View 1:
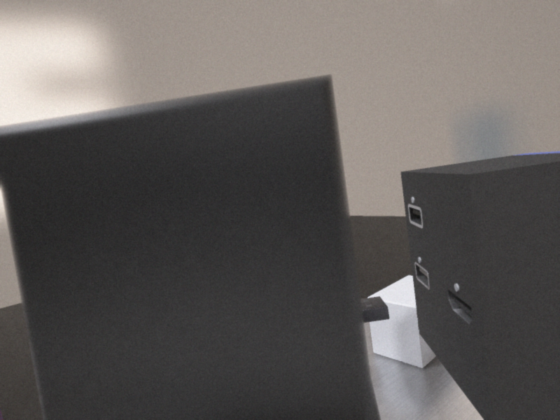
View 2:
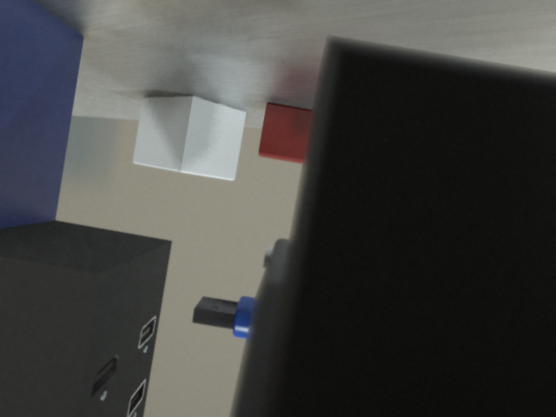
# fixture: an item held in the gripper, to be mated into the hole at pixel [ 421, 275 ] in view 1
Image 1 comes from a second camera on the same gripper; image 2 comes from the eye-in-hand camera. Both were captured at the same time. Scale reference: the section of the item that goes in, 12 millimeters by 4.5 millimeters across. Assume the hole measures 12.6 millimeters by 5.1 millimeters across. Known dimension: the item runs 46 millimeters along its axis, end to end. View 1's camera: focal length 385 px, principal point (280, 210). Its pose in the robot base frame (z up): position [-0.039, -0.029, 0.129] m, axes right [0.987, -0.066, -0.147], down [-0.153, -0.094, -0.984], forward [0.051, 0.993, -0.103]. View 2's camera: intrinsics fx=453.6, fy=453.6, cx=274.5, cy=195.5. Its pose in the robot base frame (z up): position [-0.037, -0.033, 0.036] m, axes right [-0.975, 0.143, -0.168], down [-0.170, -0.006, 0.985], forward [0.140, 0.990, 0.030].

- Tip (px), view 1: (384, 307)
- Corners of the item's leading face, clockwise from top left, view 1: (380, 295), (387, 306), (389, 319), (381, 307)
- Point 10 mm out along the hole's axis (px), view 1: (392, 279)
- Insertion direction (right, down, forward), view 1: [0.99, -0.14, -0.05]
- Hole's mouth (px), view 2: (147, 331)
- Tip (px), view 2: (197, 308)
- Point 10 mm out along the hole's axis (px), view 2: (180, 337)
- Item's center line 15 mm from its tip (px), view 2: (247, 317)
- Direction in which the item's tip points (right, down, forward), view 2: [-0.99, -0.15, 0.04]
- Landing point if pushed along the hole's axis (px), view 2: (152, 300)
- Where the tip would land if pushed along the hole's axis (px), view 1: (425, 301)

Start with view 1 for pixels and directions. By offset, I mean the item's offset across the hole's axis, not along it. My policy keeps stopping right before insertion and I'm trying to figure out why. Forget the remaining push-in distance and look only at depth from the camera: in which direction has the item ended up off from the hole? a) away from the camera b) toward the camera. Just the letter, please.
a

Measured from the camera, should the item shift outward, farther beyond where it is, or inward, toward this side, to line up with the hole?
Inward

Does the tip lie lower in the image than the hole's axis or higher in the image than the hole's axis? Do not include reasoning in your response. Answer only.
Lower

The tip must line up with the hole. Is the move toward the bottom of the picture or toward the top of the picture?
Up

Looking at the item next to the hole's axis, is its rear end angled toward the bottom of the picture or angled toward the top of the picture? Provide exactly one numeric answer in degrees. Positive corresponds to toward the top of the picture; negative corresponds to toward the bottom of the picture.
-1

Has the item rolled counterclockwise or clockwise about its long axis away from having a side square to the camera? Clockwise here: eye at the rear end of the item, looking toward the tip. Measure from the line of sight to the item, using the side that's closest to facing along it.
Clockwise

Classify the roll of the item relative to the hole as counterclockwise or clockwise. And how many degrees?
Counterclockwise, 2 degrees
